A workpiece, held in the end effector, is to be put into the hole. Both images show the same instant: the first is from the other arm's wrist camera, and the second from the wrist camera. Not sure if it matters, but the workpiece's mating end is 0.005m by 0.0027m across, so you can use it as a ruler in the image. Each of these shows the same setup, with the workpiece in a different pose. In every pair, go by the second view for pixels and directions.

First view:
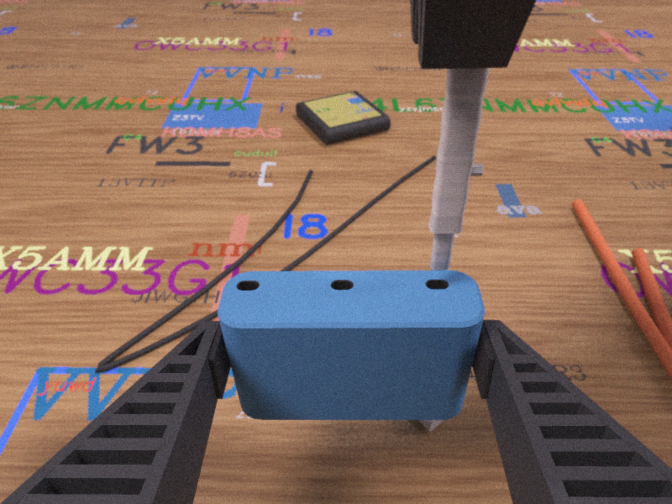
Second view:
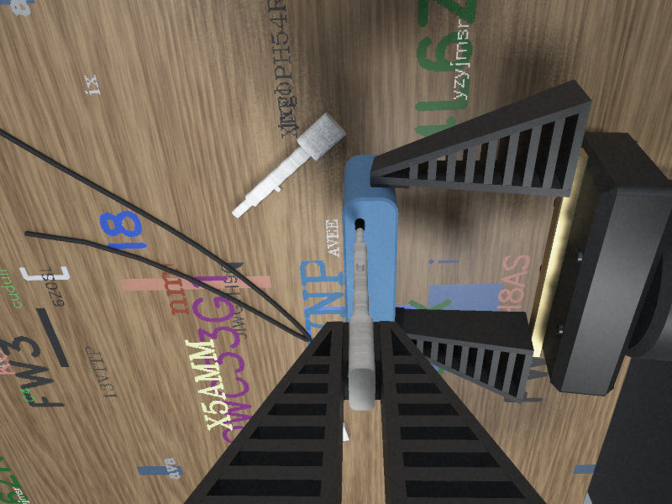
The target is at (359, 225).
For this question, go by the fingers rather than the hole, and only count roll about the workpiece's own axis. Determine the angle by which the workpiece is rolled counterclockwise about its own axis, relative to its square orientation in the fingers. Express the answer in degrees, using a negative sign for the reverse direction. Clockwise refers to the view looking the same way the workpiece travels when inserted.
0
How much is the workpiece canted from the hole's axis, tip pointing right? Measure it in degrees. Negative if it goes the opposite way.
0
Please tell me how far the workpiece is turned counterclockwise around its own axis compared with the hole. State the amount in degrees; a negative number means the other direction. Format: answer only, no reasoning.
0
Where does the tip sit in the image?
(360, 233)
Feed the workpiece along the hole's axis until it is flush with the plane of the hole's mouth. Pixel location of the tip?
(359, 225)

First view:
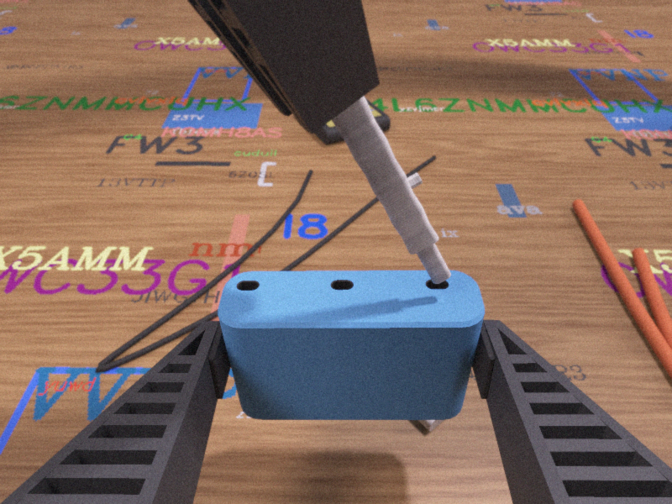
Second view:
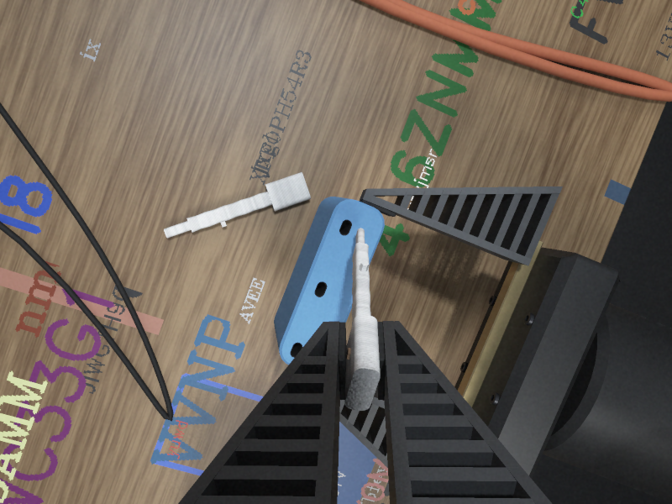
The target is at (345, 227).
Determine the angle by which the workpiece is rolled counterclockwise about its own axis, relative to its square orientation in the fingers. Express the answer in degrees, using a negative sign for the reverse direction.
-13
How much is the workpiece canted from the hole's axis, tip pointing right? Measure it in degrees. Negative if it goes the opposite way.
11
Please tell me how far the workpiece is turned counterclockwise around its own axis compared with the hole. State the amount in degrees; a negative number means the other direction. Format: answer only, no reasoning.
13
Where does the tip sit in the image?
(360, 233)
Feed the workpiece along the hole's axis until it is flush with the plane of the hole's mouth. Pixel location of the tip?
(356, 232)

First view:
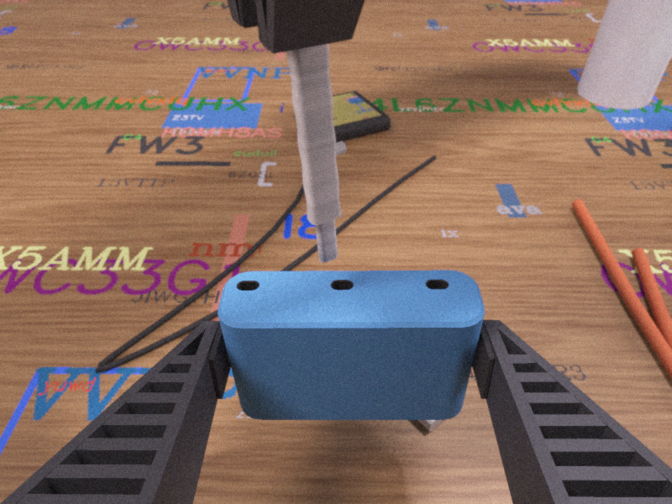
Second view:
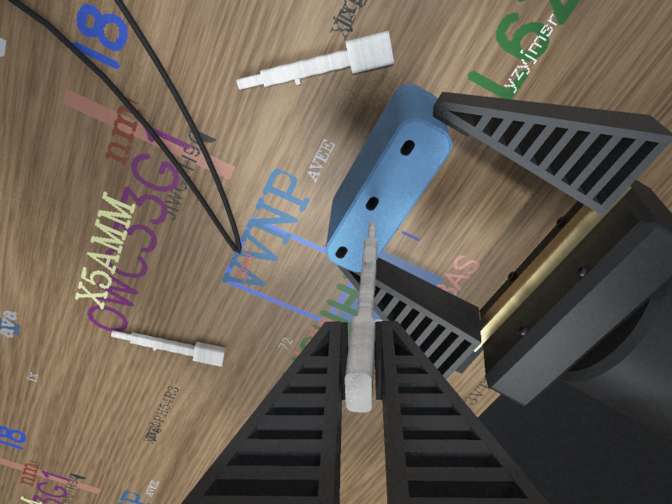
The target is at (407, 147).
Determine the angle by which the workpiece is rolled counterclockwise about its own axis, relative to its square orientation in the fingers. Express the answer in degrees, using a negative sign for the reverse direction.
0
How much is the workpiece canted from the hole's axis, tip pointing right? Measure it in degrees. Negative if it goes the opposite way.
2
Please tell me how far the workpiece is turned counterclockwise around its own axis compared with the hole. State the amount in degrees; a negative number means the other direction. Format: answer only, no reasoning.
29
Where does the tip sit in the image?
(372, 227)
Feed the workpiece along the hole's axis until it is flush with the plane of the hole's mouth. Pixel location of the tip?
(372, 212)

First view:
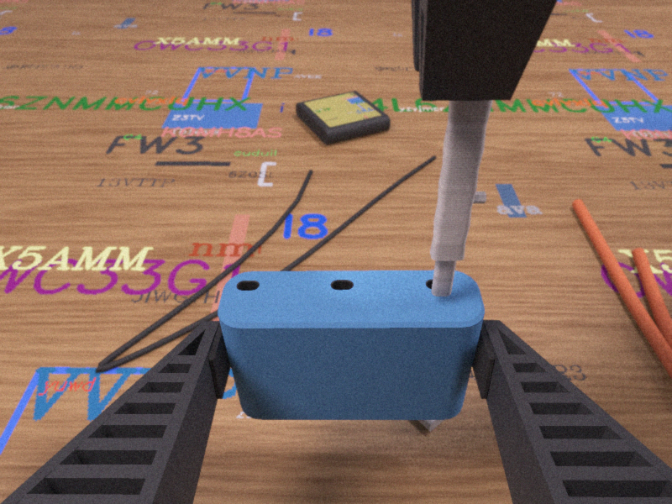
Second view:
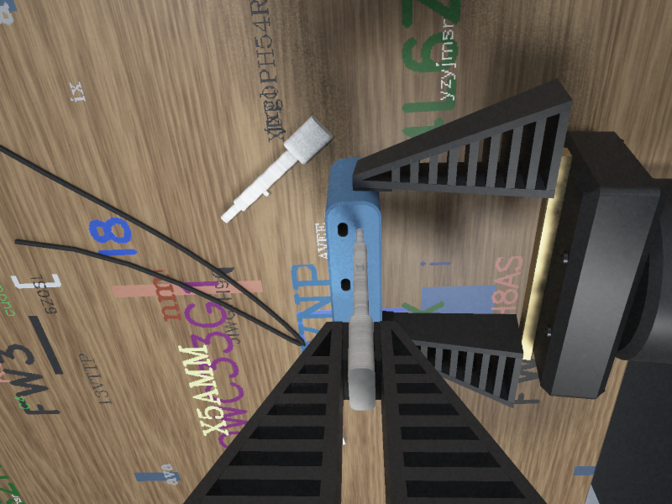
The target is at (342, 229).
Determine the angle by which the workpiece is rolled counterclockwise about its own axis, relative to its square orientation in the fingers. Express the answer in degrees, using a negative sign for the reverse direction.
1
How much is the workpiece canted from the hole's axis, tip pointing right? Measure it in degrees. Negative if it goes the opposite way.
0
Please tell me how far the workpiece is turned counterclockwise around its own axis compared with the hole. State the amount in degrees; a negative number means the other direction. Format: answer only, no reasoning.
0
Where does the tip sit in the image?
(360, 233)
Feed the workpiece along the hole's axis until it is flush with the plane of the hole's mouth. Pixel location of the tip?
(360, 229)
